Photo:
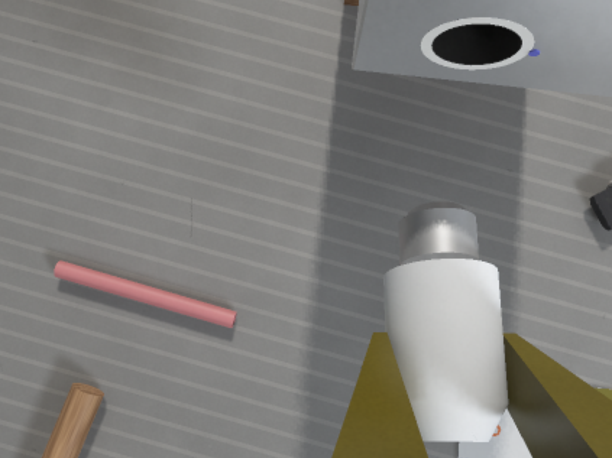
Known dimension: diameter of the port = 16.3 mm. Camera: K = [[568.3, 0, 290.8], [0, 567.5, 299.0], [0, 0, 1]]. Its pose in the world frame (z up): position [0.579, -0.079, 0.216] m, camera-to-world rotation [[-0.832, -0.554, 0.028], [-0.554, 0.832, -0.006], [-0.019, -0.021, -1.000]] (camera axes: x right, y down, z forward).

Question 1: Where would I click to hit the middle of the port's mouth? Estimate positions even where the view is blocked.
[475, 45]
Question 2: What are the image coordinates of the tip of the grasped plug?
[435, 211]
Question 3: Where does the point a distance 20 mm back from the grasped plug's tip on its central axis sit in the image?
[440, 303]
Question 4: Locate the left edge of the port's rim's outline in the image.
[431, 45]
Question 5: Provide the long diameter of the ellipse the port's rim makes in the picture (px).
91
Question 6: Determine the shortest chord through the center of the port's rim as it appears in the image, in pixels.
41
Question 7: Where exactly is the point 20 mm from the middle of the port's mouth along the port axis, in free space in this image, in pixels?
[464, 150]
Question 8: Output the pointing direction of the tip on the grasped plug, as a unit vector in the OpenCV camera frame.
[0.01, -0.97, 0.24]
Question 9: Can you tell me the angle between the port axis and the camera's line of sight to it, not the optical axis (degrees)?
64.1
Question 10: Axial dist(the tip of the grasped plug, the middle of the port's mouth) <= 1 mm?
no
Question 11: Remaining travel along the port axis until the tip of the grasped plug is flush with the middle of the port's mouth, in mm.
29.2 mm
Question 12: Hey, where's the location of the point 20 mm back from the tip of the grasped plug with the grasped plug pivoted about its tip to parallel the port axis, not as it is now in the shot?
[425, 305]
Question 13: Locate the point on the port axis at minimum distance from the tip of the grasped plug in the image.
[458, 199]
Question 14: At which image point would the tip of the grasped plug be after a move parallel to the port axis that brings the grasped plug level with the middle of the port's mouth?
[451, 76]
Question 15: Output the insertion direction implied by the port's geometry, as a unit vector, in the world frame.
[0.46, -0.89, 0.00]
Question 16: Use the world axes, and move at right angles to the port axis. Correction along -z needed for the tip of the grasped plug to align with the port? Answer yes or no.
no
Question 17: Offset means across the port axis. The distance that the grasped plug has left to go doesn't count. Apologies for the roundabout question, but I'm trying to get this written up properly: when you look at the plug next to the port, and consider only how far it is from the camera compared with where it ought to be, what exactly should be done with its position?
Move it closer to the camera
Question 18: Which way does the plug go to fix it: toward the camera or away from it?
Toward the camera, 13.4 mm.
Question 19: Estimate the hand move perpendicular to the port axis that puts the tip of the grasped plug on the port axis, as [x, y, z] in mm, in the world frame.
[-0.9, -0.5, 14.0]
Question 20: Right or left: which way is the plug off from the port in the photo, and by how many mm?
Left, 4.1 mm
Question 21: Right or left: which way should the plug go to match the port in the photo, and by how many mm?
Right, 4.1 mm
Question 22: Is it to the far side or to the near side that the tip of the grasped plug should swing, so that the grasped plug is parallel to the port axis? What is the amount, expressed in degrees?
10.9° to the near side
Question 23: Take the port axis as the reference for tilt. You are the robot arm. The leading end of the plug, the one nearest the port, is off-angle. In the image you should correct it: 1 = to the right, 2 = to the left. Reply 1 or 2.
1
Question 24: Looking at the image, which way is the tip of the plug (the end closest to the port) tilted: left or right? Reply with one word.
left
